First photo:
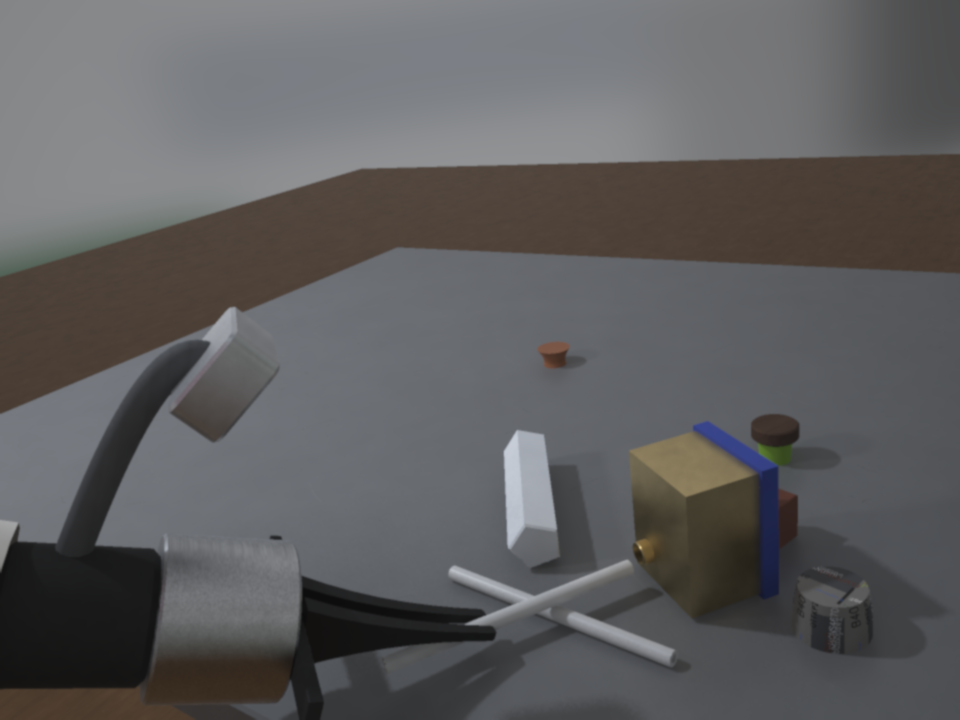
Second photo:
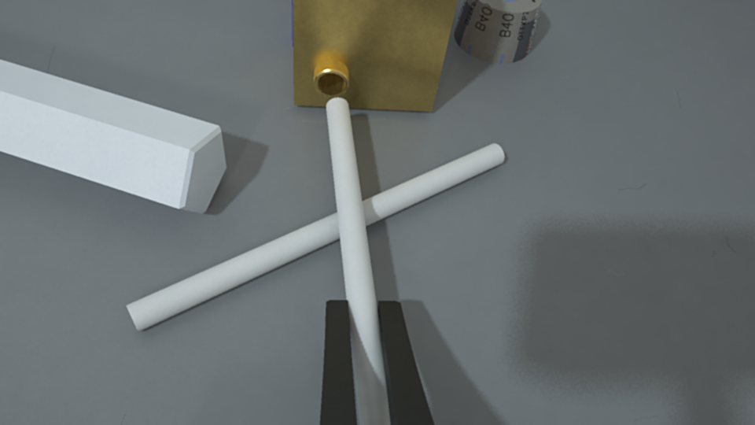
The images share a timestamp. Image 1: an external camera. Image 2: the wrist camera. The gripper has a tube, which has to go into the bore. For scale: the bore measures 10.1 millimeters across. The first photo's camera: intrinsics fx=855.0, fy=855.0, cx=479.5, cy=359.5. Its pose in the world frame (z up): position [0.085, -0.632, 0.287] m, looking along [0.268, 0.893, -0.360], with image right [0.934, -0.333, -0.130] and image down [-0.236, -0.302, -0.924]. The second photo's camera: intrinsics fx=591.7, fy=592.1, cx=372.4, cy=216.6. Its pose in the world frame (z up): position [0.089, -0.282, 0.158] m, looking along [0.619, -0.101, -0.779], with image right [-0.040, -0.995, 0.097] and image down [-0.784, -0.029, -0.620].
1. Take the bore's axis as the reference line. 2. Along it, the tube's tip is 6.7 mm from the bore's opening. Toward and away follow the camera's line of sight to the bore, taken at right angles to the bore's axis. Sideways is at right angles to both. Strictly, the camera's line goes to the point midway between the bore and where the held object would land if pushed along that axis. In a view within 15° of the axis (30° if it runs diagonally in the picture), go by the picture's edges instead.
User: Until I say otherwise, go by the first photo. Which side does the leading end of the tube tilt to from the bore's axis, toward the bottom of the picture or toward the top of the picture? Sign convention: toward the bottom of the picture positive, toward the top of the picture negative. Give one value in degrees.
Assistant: -2.7
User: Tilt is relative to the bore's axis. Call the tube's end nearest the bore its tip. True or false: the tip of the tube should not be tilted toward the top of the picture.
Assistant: True
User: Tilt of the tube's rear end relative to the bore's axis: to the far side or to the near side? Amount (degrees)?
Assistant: near side, 3.7 degrees
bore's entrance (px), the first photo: (638, 554)
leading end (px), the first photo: (629, 567)
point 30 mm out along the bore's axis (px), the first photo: (586, 571)
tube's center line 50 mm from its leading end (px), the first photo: (545, 600)
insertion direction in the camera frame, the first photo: [0.93, -0.24, 0.27]
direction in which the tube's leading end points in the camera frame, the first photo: [0.90, -0.26, 0.34]
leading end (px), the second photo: (337, 106)
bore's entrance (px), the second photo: (331, 84)
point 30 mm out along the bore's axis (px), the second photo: (331, 143)
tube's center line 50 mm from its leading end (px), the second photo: (350, 214)
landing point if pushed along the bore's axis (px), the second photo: (337, 94)
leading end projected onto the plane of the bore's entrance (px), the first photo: (640, 563)
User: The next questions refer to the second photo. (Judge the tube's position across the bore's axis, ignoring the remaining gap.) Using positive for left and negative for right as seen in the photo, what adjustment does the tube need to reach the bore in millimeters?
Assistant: +2 mm
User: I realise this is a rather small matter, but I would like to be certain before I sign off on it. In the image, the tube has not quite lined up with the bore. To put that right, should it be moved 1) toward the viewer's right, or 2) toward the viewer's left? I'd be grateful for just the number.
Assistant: 2
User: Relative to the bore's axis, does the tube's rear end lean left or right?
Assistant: right
